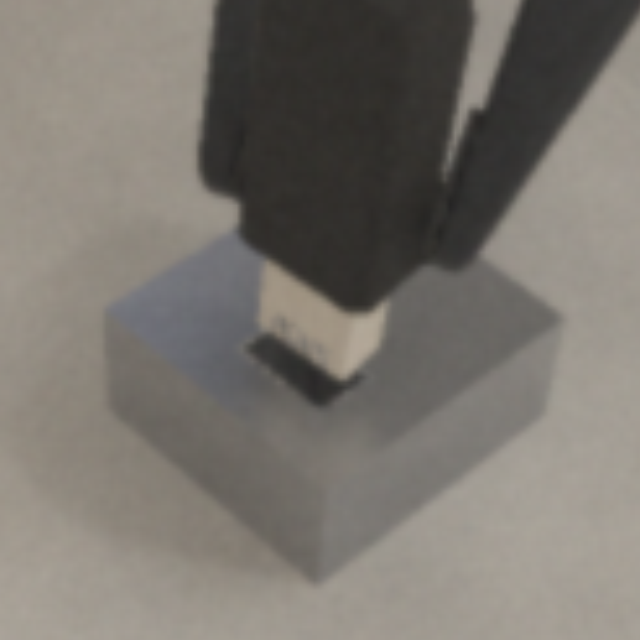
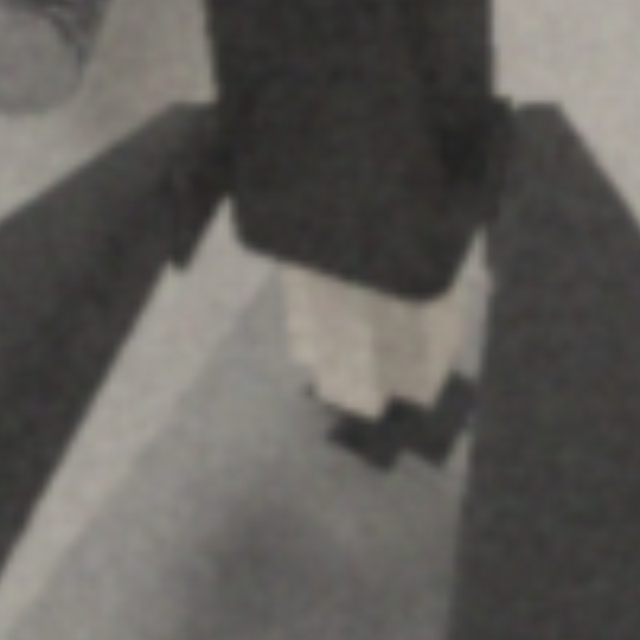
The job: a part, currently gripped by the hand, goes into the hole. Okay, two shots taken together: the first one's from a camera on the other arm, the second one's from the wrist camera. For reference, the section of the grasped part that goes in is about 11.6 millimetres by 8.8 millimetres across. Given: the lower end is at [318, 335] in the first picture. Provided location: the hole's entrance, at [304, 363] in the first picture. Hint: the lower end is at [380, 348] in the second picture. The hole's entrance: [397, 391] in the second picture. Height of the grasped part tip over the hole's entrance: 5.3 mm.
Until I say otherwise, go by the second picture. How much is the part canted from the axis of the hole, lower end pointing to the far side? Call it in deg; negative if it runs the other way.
-6
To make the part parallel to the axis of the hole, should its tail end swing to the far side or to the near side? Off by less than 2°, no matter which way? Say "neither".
Near side
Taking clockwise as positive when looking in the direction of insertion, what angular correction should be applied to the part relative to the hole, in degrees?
7°
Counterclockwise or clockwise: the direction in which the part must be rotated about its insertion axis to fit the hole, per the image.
clockwise
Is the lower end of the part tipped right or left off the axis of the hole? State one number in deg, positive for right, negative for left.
+3
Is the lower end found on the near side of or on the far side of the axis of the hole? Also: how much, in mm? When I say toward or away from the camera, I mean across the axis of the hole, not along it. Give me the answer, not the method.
0 mm
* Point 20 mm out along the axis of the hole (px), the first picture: [314, 230]
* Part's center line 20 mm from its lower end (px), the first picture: [336, 213]
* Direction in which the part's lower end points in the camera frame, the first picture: [-0.05, 0.52, 0.85]
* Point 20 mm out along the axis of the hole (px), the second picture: [399, 236]
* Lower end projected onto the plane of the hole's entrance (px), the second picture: [379, 386]
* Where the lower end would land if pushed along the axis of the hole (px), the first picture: [315, 368]
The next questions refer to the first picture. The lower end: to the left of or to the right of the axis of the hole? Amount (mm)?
1 mm right
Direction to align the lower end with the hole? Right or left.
Left
